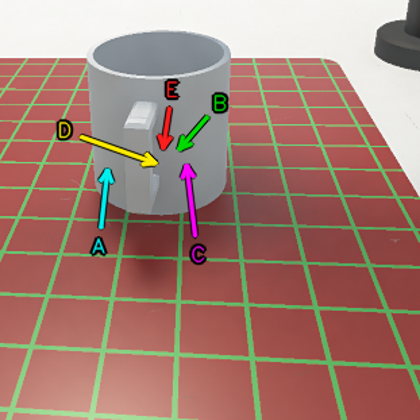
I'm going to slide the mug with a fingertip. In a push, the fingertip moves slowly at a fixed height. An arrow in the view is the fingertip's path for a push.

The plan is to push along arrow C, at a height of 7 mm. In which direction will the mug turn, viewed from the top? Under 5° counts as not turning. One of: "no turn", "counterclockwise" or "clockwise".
counterclockwise
